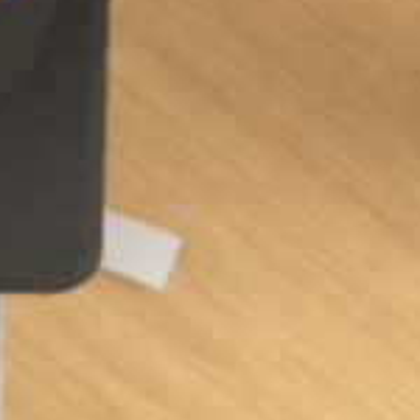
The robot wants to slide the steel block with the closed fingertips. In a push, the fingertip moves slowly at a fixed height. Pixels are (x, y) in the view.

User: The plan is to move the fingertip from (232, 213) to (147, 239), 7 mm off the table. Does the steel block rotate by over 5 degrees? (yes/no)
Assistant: yes
